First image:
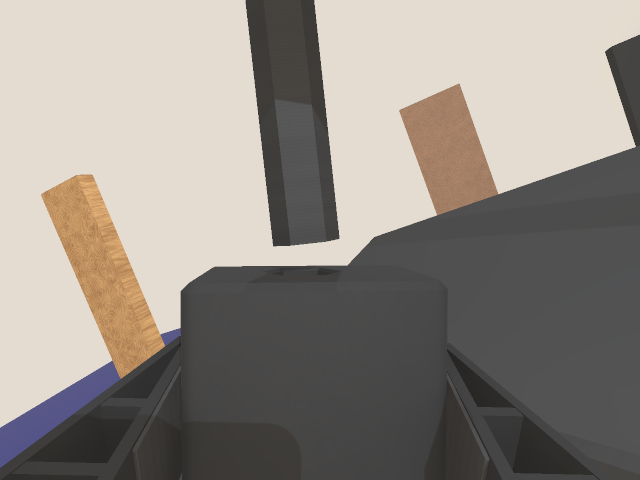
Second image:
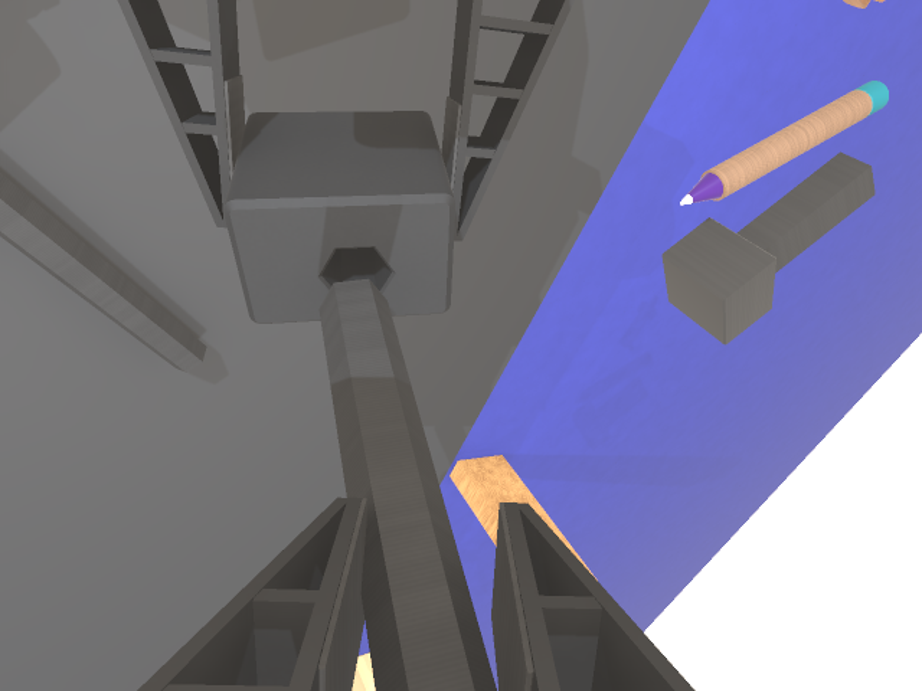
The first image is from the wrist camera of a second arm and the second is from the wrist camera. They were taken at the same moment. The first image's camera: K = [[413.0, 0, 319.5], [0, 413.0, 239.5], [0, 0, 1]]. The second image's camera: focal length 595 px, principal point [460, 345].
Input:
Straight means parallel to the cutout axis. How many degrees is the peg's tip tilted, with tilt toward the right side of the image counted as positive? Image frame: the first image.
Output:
6°
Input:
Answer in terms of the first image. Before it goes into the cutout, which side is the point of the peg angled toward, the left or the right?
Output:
It's angled toward the right.
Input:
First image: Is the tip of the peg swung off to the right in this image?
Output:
Yes.
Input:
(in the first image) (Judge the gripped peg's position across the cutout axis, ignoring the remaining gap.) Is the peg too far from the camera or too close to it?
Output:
Too far from the camera, by 3.1 mm.
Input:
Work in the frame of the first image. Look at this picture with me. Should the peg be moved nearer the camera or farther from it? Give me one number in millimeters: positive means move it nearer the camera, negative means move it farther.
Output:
+3.1 mm
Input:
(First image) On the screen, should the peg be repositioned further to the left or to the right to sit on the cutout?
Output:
It should be repositioned further to the left.
